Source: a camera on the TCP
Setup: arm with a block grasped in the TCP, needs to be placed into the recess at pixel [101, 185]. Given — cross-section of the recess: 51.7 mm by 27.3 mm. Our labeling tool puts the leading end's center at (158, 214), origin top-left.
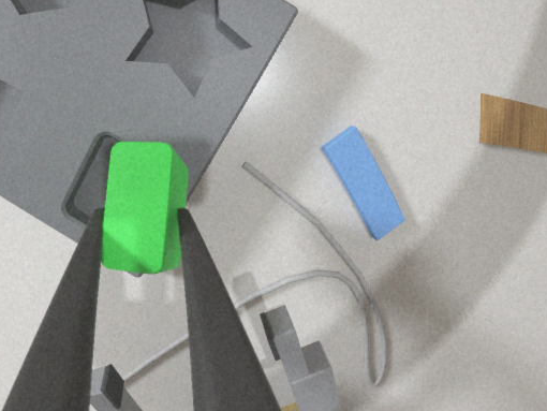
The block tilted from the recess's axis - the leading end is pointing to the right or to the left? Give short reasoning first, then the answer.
Leading end at (158, 214)
30 mm back along its center line: (141, 207)
If it were straight, that would be at (149, 234)
The difference has a component of 9.2 px to the left
At about 2.55 px/mm, that's 9.2 / 2.55 = 3.6 mm
Its rear end leans asin(3.6 / 30) = 7° that way, so its leading end points to the right
So: right
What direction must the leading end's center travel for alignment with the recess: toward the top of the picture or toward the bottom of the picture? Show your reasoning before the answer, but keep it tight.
Leading end at (158, 214), recess at (101, 185)
Gap along the axis ≈ 29.1 mm
Pushed straight in, it lands at (165, 200)
Its miss has a component of 13.9 px toward the bottom of the picture
Scale that way ≈ 1.82 px/mm
Offset = 13.9 / 1.82 = 7.6 mm
So: up
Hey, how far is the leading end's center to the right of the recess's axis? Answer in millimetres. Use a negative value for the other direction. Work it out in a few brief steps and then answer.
Leading end at (158, 214), recess at (101, 185)
Gap along the axis ≈ 29.1 mm
Pushed straight in, it lands at (165, 200)
Its miss has a component of 63.5 px to the right
Scale that way ≈ 1.83 px/mm
Offset = 63.5 / 1.83 = 34.7 mm
So: 34.7
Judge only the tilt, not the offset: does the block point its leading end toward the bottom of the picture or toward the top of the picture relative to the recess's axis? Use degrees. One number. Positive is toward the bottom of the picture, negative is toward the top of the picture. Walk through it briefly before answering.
Leading end at (158, 214)
30 mm back along its center line: (141, 207)
If it were straight, that would be at (149, 234)
The difference has a component of 24.6 px toward the top of the picture
At about 2.49 px/mm, that's 24.6 / 2.49 = 9.9 mm
Its rear end leans asin(9.9 / 30) = 19° that way, so its leading end points toward the bottom of the picture
So: 19
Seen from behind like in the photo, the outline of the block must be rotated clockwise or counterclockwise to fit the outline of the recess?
clockwise
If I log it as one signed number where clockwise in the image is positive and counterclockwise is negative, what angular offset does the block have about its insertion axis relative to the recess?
-28°
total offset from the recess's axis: 35.6 mm
